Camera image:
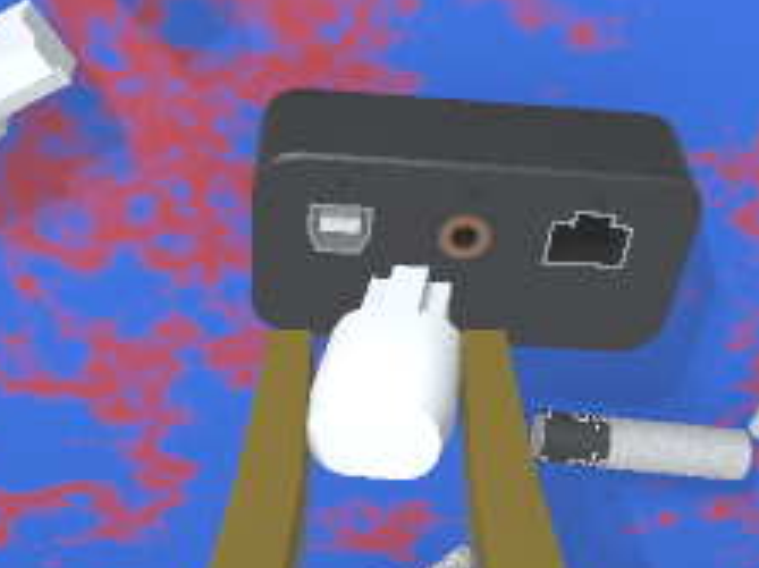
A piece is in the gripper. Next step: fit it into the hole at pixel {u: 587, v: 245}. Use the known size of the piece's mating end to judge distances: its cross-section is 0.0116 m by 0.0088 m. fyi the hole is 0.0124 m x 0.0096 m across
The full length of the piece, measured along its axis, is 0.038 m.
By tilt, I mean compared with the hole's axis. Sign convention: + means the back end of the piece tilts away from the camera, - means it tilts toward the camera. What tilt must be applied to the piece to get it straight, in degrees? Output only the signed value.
+15.3

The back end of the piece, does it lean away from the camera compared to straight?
No

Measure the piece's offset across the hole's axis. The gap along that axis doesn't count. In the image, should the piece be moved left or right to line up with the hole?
Right

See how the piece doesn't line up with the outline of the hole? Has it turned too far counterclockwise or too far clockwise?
counterclockwise

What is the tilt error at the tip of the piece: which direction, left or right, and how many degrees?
Right, 6.0°

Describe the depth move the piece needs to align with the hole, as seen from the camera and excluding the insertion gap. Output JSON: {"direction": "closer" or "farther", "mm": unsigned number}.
{"direction": "farther", "mm": 8.6}

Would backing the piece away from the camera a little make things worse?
No
